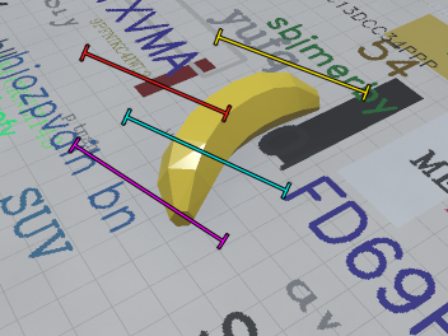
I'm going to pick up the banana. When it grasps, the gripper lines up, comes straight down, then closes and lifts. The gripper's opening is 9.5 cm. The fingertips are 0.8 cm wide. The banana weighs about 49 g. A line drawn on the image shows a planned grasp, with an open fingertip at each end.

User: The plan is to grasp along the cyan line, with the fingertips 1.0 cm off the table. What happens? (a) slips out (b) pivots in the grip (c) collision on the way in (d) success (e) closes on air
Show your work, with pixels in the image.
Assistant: Open fingertips: (126, 116) and (286, 190)
Way in: clear.
The fingers overlap it by 1.7 cm from their tips.
Width at the pads: 3.2 cm
Once gripped, the pads press on it about 5° from head-on.
Weight: about 49 g
Center of mass: (230, 128), 1.9 cm horizontally from the middle of where it's gripped
The pads can hold that.
Answer: d
